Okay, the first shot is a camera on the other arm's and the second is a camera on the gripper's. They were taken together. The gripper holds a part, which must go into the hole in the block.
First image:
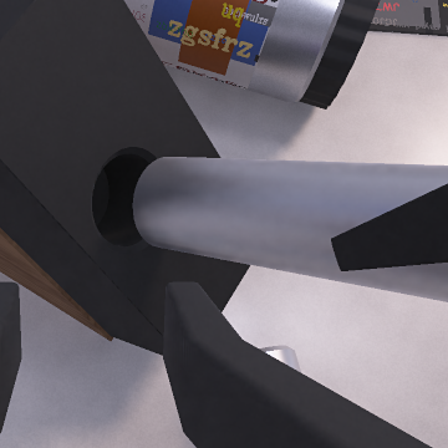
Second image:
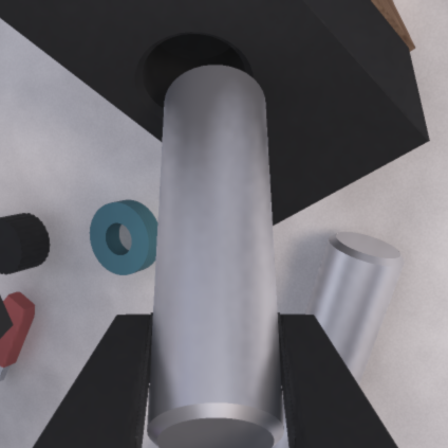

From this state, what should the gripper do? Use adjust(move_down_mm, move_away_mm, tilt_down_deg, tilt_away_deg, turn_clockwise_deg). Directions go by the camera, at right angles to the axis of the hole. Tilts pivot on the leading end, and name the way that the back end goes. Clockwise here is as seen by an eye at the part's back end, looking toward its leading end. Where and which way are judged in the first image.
adjust(0.7, -5.6, 0, 0, 0)
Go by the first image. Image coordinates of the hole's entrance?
(132, 201)
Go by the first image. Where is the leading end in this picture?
(161, 202)
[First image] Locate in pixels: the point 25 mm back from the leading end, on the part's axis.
(227, 209)
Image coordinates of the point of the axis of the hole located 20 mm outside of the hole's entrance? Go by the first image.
(180, 206)
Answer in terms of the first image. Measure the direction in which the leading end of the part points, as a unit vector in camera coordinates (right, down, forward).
[-0.63, -0.18, 0.76]
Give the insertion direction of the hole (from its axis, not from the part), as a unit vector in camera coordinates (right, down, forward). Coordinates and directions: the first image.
[-0.63, -0.18, 0.76]
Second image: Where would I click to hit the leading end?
(214, 101)
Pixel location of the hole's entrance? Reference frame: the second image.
(194, 82)
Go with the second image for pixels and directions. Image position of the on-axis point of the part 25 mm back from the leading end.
(215, 170)
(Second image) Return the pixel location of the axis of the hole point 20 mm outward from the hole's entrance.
(193, 135)
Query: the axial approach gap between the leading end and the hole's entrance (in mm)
6.8 mm
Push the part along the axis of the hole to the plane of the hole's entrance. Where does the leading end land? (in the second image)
(214, 84)
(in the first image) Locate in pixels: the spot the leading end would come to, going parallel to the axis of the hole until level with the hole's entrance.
(145, 200)
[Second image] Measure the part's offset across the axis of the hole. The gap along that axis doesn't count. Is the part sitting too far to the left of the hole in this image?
No
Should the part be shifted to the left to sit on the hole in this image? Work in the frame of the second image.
Yes
